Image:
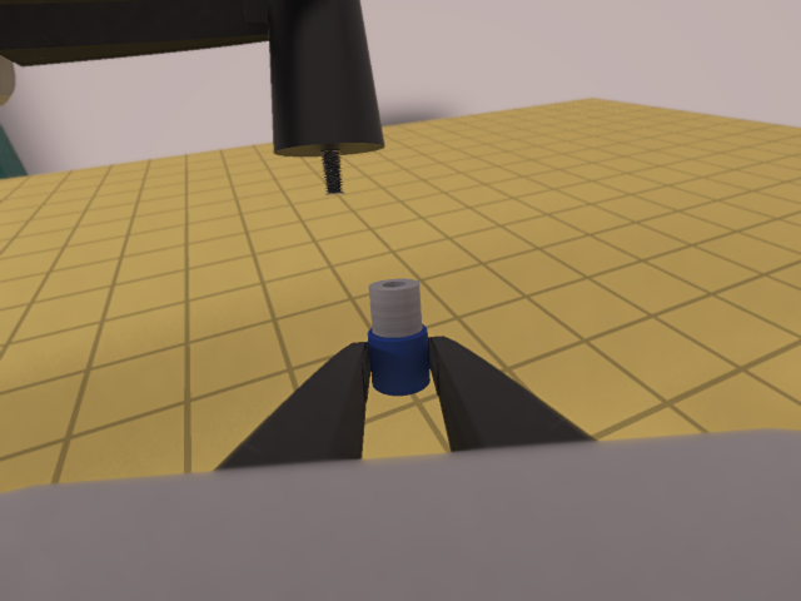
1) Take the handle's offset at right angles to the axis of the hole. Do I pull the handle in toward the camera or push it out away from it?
Pull it in toward the camera, 13.4 mm.
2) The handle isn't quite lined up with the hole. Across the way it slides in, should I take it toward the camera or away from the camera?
toward
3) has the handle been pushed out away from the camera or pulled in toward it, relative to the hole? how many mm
pushed out away from the camera, 13.4 mm
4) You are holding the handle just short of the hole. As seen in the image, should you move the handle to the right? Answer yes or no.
Yes
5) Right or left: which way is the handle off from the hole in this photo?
It's off to the left.
